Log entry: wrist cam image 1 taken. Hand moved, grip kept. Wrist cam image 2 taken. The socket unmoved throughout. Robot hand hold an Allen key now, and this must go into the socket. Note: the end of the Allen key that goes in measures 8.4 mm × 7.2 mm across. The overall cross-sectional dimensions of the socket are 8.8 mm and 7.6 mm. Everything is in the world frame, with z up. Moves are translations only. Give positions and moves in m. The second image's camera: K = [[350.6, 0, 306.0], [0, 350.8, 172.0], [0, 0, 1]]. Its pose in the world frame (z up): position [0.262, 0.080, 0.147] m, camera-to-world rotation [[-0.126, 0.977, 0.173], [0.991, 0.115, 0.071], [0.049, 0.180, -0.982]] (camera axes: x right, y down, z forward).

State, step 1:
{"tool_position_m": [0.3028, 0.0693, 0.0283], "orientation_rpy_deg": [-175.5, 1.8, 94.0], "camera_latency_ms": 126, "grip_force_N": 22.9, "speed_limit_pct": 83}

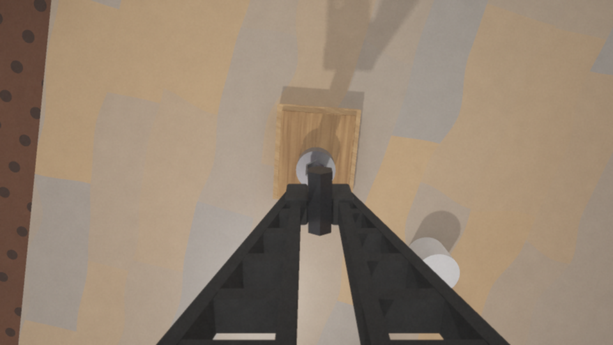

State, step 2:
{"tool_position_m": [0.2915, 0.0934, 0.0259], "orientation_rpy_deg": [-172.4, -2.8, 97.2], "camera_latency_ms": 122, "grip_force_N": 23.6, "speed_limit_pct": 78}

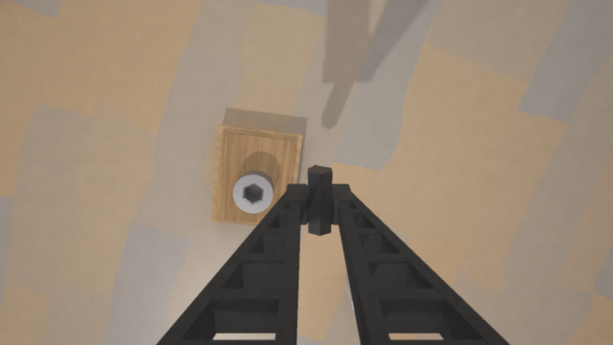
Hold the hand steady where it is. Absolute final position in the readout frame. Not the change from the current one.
[0.2915, 0.0934, 0.0259]
